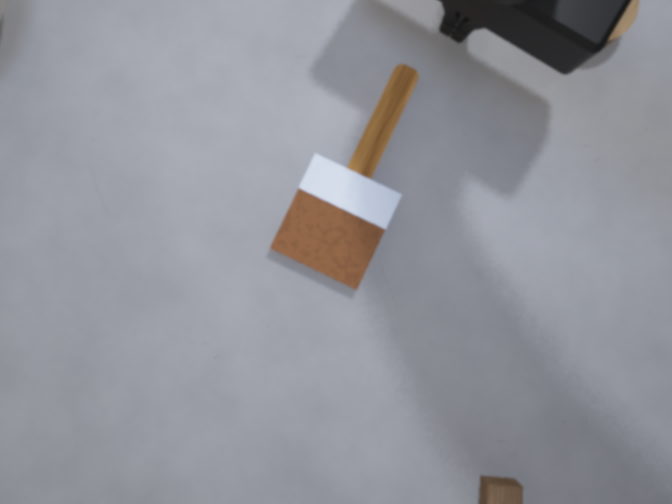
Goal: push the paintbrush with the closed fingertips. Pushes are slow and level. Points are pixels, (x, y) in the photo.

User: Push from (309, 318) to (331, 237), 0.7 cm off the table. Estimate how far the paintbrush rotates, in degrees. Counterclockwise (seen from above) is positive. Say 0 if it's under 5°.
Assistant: 0
